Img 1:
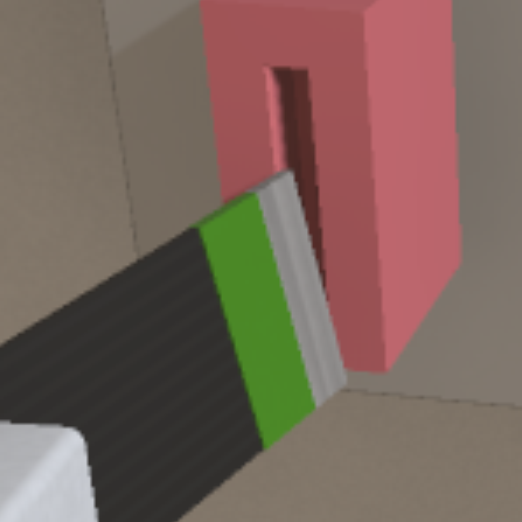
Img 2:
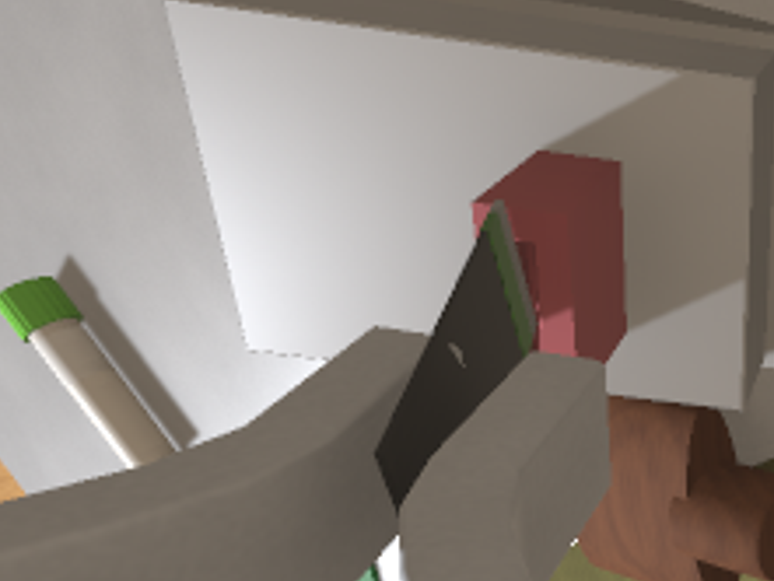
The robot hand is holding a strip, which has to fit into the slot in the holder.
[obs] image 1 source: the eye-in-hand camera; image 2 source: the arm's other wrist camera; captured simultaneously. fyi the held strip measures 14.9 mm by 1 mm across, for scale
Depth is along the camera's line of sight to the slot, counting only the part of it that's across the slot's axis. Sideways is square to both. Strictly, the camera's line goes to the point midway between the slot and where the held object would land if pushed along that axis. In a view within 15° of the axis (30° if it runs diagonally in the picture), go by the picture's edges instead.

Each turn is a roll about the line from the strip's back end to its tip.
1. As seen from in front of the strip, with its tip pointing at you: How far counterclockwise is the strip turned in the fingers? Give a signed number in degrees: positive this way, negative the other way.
-11

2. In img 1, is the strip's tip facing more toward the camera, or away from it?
Away

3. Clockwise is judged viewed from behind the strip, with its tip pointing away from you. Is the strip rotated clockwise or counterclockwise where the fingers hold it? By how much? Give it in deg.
Counterclockwise, 11 degrees

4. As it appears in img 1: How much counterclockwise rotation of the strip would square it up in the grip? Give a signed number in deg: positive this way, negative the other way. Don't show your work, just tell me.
-11
